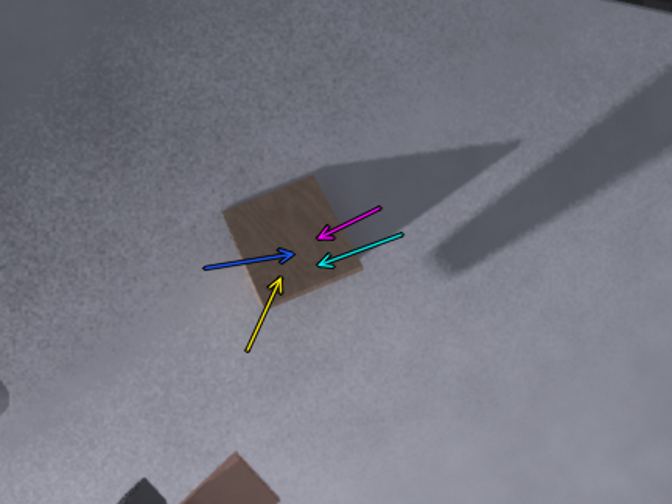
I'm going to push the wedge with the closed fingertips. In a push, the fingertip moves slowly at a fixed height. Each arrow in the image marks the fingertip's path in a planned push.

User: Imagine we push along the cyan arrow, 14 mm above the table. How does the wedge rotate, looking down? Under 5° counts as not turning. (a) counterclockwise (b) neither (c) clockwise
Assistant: c
